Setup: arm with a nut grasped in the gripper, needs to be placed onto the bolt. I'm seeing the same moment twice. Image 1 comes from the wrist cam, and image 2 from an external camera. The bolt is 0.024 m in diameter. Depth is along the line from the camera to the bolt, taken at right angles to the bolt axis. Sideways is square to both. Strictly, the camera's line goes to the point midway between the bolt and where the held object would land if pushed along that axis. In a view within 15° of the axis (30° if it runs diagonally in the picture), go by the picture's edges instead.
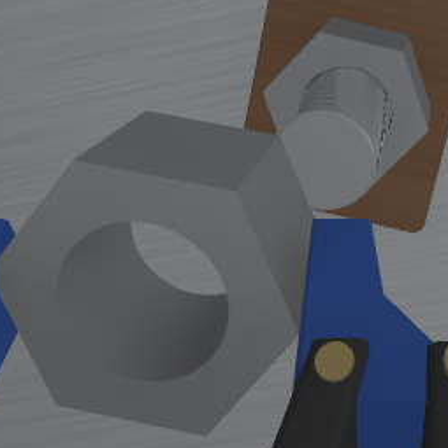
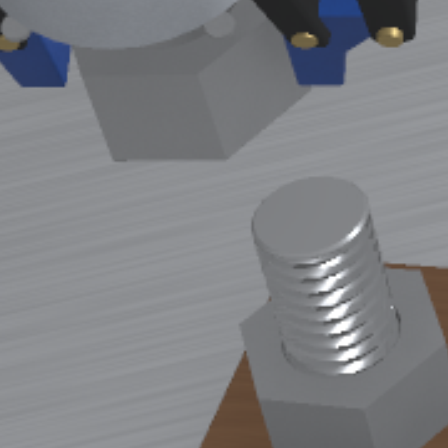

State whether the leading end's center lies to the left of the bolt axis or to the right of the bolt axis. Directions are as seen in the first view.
Left
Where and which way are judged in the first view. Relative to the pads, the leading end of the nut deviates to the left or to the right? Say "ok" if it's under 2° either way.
Right
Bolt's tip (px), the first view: (322, 162)
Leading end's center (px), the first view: (201, 229)
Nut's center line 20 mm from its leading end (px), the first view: (143, 301)
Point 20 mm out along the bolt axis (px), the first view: (302, 206)
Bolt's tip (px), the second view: (309, 214)
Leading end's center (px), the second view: (200, 92)
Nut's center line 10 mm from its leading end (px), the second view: (186, 51)
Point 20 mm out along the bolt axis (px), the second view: (288, 136)
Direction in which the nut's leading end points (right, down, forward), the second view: [0.20, 0.79, 0.58]
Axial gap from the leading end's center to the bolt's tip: 31.3 mm
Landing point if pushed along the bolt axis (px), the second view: (236, 216)
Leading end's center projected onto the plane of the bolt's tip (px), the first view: (254, 155)
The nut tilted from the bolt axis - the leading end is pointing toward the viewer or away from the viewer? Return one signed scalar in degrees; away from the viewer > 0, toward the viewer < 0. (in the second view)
-0.9
